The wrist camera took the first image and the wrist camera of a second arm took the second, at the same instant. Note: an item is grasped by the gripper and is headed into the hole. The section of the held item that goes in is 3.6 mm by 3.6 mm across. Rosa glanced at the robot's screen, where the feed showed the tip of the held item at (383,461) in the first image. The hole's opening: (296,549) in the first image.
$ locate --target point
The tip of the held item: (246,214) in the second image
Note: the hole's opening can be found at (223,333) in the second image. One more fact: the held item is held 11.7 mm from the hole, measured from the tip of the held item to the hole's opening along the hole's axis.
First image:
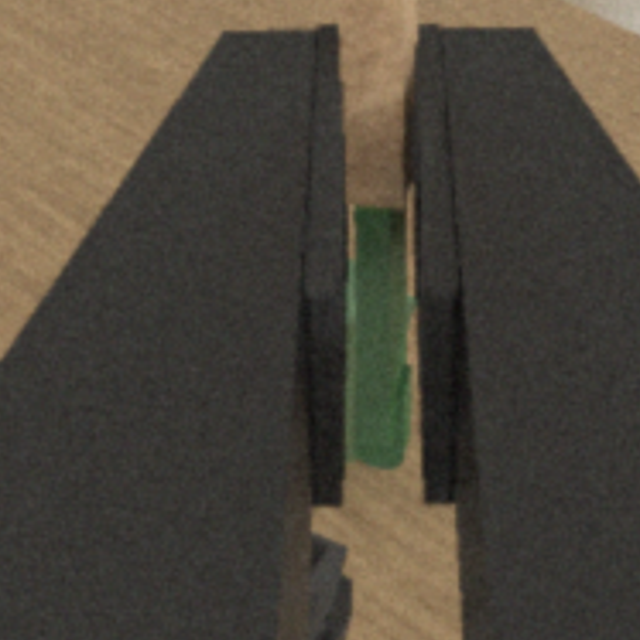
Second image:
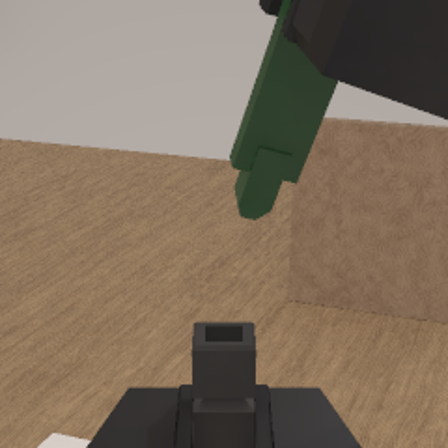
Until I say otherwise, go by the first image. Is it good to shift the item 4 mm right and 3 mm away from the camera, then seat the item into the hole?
Not yet. That move goes the wrong way. Swing the item's back end 13° right and 16° away from the camera, pivoting on its tip. Turn it 10° clockwise, as seen from its back end. Move the item 4 mm left and 3 mm away from the camera. Then guide it straight in.
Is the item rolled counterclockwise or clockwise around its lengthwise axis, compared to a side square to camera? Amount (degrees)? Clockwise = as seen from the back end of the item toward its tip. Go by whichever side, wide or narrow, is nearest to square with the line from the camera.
Hard to tell from this view: probably between 34° clockwise and 4° clockwise. A closer look or another angle would help.
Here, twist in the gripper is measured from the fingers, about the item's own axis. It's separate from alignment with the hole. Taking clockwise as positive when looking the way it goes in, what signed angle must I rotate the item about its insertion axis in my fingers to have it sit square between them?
-10°
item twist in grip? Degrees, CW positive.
+10°
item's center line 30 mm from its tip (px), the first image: (380,125)
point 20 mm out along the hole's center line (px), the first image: (361,327)
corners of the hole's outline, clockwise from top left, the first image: (281,526), (328,546), (311,572), (263,552)
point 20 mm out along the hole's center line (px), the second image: (223,145)
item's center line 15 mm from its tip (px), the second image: (297,78)
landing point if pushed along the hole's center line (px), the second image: (245,315)
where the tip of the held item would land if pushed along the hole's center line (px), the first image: (344,590)
